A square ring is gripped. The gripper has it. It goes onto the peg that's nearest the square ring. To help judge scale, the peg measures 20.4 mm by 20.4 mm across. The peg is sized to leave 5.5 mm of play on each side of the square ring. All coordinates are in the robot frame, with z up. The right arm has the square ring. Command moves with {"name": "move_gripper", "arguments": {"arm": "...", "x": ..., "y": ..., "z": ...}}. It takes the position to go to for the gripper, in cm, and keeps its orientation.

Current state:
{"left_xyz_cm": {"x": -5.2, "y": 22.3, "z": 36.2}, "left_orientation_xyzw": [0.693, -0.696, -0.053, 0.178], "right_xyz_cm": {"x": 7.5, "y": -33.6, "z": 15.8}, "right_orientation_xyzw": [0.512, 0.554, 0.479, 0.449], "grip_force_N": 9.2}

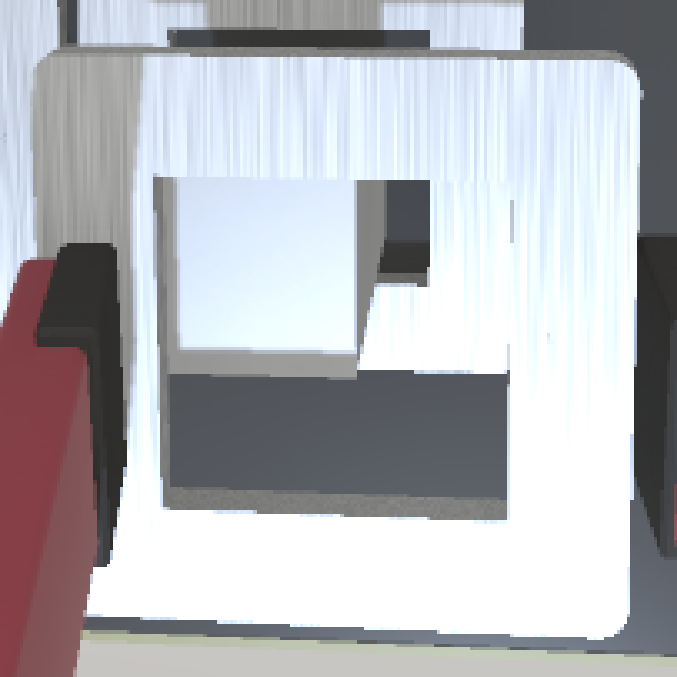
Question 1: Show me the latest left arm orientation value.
[0.693, -0.696, -0.053, 0.178]
